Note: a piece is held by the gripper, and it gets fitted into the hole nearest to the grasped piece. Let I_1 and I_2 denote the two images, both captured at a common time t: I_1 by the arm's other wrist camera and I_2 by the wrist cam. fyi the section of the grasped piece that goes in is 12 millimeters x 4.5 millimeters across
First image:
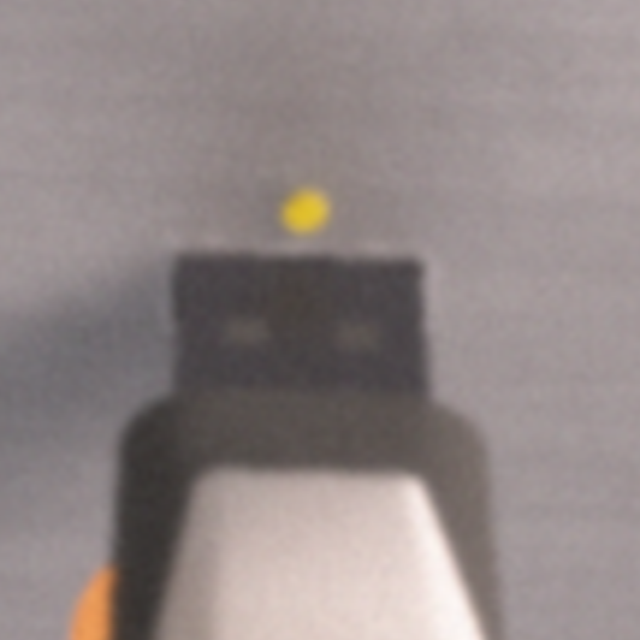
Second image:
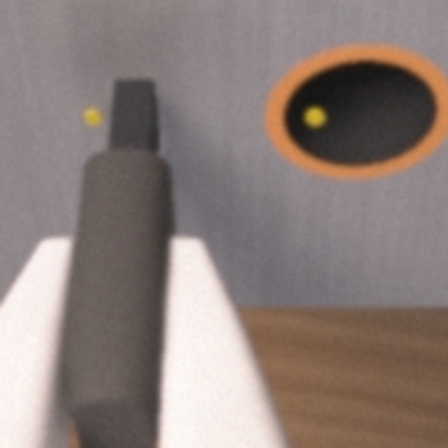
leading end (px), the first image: (298, 291)
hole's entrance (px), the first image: (298, 292)
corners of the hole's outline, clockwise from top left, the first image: (173, 249), (427, 258), (418, 333), (171, 324)
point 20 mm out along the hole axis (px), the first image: (302, 590)
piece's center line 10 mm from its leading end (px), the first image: (300, 432)
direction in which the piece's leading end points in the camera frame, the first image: [0.00, -0.66, 0.75]
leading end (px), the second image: (136, 117)
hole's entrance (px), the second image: (137, 116)
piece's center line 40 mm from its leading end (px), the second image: (114, 418)
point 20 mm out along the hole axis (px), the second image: (128, 252)
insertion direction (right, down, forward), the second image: [0.01, -0.79, 0.61]
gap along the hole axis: 0.2 mm
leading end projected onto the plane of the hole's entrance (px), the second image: (136, 116)
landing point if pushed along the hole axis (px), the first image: (298, 289)
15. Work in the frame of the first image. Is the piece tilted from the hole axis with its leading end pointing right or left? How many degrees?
0°
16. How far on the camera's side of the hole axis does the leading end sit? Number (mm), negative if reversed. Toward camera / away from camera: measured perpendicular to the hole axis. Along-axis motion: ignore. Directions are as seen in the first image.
+0.1
